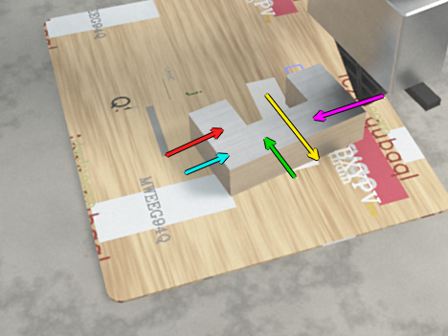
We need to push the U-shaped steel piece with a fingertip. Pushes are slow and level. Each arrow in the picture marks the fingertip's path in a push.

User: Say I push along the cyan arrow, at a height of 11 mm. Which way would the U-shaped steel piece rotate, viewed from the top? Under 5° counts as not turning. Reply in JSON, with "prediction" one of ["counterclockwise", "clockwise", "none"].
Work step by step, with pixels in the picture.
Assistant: The push goes from [186, 172] to [226, 155].
In the picture, it goes mostly right.
The center of mass is at [280, 130].
The push's line passes through the center of mass.
Pushing right, through the center of mass, slides it with almost no turn.
Answer: {"prediction": "none"}
